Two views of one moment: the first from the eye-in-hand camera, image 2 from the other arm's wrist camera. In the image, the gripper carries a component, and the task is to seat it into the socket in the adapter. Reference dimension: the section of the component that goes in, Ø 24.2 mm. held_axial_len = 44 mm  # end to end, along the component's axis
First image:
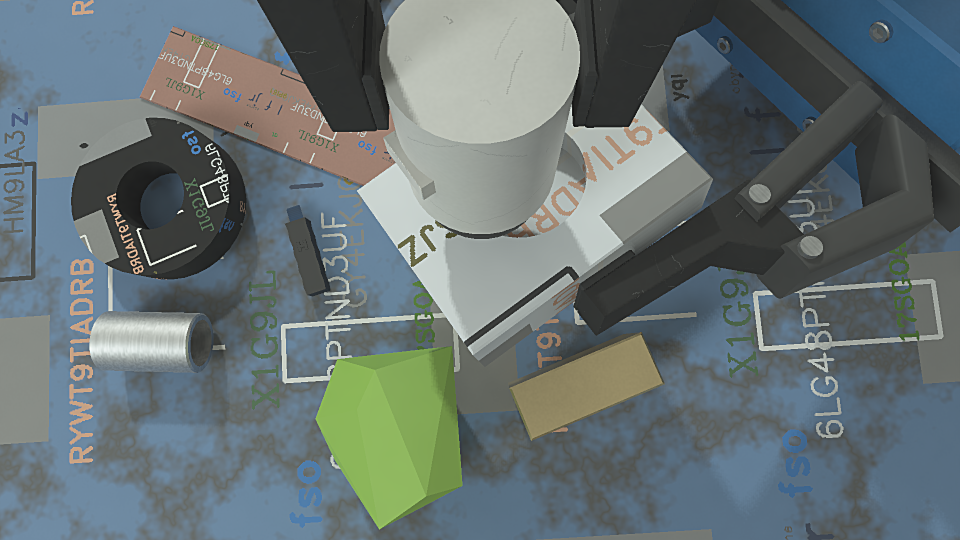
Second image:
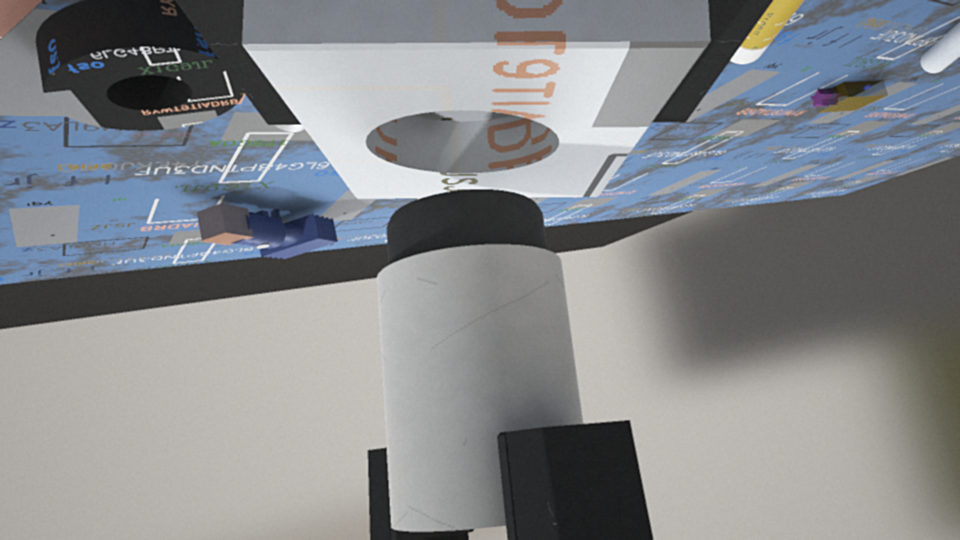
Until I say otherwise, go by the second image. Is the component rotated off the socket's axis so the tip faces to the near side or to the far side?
Far side

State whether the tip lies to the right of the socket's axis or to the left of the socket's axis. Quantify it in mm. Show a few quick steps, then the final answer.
Tip at (464, 217), socket at (462, 146)
Gap along the axis ≈ 8.5 mm
Pushed straight in, it lands at (464, 164)
Its miss has a component of 1.2 px right
Scale that way ≈ 6.66 px/mm
Offset = 1.2 / 6.66 = 0.2 mm
=> Right, 0.2 mm

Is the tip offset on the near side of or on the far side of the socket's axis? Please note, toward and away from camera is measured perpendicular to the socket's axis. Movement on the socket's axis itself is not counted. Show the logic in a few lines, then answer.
The second image: tip at (464, 217), socket at (462, 146)
The first image: tip at (481, 184), socket at (521, 177)
Let g be the gap along the axis, d the offset away from the second image's camera, and s the offset to the right in the second image
s ≈ 0.2 mm
In the second image it looks 10.9 mm out along the axis: 0.95 g + 0.32 d = 10.9
In the first image it looks -8.1 mm across the axis (right is positive): -0.93 d + 0.38 s = -8.1
Solving: g = 8.5 mm, d = 8.8 mm
=> Far side

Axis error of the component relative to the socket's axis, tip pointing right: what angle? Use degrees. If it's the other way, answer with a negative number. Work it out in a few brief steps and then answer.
Tip at (464, 217)
30 mm back along its center line: (483, 414)
If it were straight, that would be at (465, 415)
The difference has a component of 17.7 px right
At about 6.85 px/mm, that's 17.7 / 6.85 = 2.6 mm
Its rear end leans asin(2.6 / 30) = 5° that way, so its tip points left
=> -5
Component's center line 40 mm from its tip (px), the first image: (479, 69)
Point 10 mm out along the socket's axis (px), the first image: (516, 155)
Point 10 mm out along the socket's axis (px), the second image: (463, 214)
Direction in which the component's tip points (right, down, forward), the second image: [-0.10, -0.96, 0.26]
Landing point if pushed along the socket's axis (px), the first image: (488, 201)

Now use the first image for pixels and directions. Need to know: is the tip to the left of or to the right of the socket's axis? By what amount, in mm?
Left, 8.4 mm

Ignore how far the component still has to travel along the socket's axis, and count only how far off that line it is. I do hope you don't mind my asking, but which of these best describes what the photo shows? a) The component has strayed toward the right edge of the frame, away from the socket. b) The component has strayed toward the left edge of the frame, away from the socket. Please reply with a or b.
b

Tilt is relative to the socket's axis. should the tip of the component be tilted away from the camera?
no

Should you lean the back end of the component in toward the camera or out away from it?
away

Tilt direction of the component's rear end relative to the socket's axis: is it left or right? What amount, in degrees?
Right, 9°

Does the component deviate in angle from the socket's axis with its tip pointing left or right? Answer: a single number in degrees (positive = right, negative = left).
-9
